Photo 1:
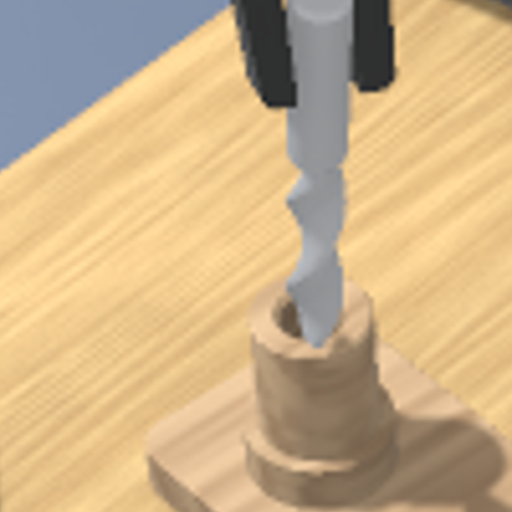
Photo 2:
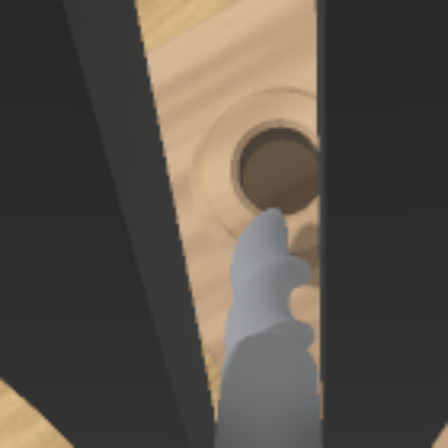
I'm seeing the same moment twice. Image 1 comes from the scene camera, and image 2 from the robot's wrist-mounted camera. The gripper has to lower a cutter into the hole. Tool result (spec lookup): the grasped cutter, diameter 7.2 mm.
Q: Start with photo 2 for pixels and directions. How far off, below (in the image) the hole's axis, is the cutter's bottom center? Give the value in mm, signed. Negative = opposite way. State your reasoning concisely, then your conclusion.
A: Bottom at (271, 245), hole at (281, 171)
Gap along the axis ≈ 4.8 mm
Pushed straight in, it lands at (272, 245)
Its miss has a component of 74.6 px toward the bottom of the picture
Scale that way ≈ 10.57 px/mm
Offset = 74.6 / 10.57 = 7.1 mm
Answer: 7.1
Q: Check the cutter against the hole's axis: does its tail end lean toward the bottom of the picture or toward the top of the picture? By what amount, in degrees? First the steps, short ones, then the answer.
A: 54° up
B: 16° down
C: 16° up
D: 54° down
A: Bottom at (271, 245)
50 mm back along its center line: (268, 440)
If it were straight, that would be at (258, 232)
The difference has a component of 208.3 px toward the bottom of the picture
At about 15.15 px/mm, that's 208.3 / 15.15 = 13.7 mm
Its tail end leans asin(13.7 / 50) = 16° that way, so its bottom points toward the top of the picture
Answer: B
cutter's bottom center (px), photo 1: (313, 323)
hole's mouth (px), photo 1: (311, 313)
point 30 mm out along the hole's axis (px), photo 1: (297, 122)
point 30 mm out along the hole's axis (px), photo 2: (276, 149)
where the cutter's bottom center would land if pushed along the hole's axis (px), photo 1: (315, 352)
